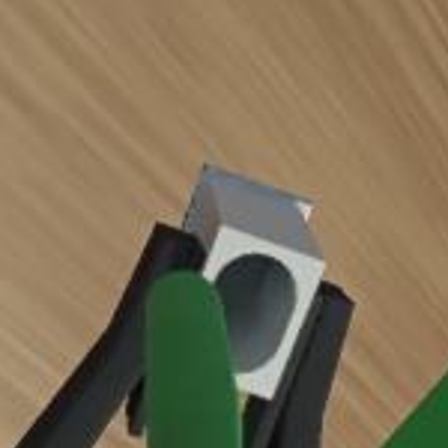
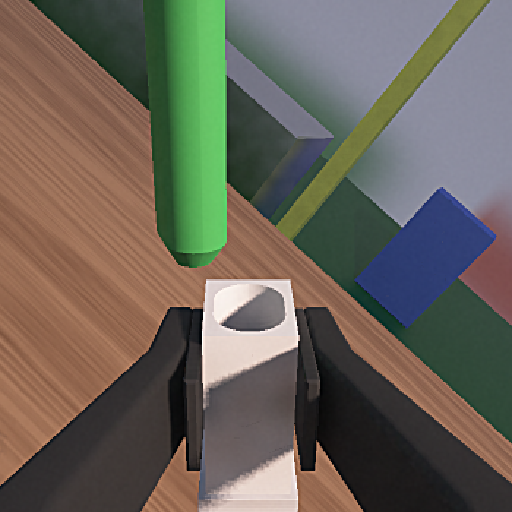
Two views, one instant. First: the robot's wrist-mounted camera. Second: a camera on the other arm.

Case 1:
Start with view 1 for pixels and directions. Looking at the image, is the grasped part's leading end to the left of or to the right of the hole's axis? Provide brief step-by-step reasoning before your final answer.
Leading end at [182, 320], hole at [246, 314]
Gap along the axis ≈ 10.7 mm
Pushed straight in, it lands at [180, 300]
Its miss has a component of 63.5 px left
Scale that way ≈ 6.61 px/mm
Offset = 63.5 / 6.61 = 9.6 mm
So: left
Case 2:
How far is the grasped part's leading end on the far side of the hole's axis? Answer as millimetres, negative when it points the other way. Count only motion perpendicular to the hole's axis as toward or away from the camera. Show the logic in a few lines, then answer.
View 1: leading end at [182, 320], hole at [246, 314]
View 2: leading end at [191, 256], hole at [249, 306]
Let g be the gap along the axis, d the offset away from view 1's camera, and s the offset to the right in view 1
s ≈ -9.6 mm
In view 1 it looks -1.5 mm out along the axis: 0.29 g + 0.96 d + 0.07 s = -1.5
In view 2 it looks 8.8 mm out along the axis: 0.89 g - 0.39 d + 0.24 s = 8.8
Solving: g = 10.7 mm, d = -4.1 mm
So: -4.1
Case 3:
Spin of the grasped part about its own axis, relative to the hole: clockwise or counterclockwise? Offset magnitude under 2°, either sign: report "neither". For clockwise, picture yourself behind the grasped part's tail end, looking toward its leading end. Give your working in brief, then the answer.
Across its leading end, its midline runs from [159, 319] to [204, 321]
Matched to the hole, that would run from [161, 313] to [202, 327]
So it's rolled about 17° counterclockwise
So: counterclockwise
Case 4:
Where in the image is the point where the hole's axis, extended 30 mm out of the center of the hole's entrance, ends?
[262, 377]
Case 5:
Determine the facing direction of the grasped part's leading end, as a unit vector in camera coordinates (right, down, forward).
[-0.03, -0.44, 0.90]
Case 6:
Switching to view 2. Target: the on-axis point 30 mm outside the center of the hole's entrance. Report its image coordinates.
[251, 144]
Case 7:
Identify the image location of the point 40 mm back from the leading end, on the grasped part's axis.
[183, 5]
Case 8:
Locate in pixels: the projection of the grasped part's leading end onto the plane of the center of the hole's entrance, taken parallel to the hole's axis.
[193, 309]
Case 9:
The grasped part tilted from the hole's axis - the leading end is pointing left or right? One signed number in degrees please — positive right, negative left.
0
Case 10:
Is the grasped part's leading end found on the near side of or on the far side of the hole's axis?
near side
